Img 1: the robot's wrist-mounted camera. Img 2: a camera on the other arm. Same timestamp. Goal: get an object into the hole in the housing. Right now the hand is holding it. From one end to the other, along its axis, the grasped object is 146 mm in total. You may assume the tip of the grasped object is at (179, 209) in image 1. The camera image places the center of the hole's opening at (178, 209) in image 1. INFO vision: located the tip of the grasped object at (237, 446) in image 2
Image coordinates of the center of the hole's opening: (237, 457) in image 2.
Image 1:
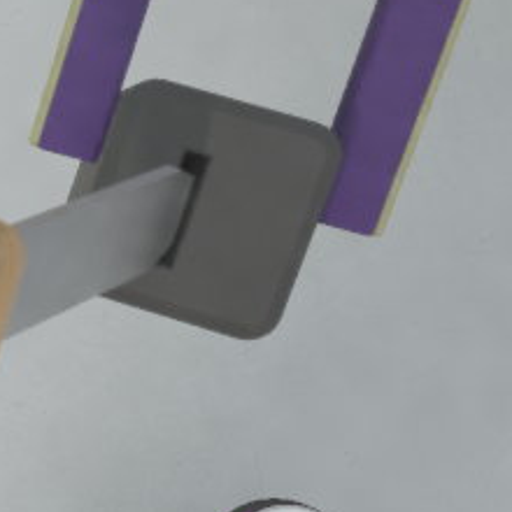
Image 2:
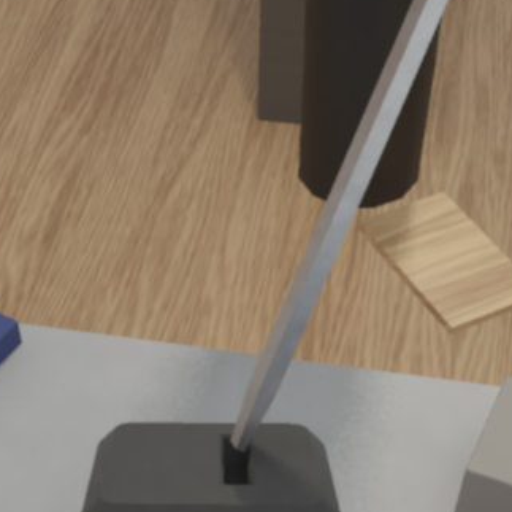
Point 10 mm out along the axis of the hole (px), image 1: (184, 212)
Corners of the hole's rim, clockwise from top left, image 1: (186, 149), (211, 156), (170, 268), (146, 260)
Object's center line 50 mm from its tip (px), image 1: (21, 277)
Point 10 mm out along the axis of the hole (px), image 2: (238, 384)
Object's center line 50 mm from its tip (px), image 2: (399, 70)
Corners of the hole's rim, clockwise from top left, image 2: (222, 434), (249, 435), (253, 483), (223, 483)
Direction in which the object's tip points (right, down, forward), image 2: [-0.39, 0.91, 0.17]
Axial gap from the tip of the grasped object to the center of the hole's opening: 1.7 mm
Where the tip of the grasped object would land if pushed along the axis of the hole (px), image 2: (236, 458)
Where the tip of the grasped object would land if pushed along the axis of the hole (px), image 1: (178, 208)
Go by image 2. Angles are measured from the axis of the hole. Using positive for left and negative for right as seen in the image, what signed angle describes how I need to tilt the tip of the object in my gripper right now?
-22°
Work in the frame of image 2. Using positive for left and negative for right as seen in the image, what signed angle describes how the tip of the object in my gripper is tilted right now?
22°
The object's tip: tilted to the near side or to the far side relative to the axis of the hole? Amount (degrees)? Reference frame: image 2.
Near side, 17 degrees
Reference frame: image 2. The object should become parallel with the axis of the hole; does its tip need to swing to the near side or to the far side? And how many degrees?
Far side, 17 degrees
